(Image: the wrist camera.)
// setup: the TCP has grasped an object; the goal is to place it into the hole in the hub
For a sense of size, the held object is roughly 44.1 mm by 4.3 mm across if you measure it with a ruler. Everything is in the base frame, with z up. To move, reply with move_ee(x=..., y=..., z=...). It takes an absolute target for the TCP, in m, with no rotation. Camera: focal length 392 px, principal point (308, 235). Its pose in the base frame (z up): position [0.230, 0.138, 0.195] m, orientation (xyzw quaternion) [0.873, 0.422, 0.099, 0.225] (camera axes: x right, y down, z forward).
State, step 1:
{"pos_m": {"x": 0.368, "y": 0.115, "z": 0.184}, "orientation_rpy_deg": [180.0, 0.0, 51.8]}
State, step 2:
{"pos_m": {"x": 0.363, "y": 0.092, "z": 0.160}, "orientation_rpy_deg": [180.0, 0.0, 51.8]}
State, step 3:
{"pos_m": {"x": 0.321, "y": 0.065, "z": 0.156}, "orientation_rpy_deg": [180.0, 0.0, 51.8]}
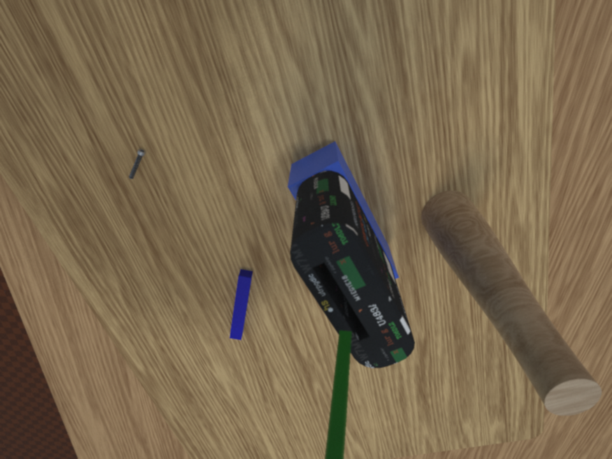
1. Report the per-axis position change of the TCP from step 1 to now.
{"x": -0.047, "y": -0.050, "z": -0.028}

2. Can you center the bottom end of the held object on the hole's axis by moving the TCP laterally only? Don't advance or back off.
move_ee(x=0.315, y=0.071, z=0.156)

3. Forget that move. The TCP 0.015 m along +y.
move_ee(x=0.321, y=0.080, z=0.156)

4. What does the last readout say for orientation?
[180.0, 0.0, 51.8]
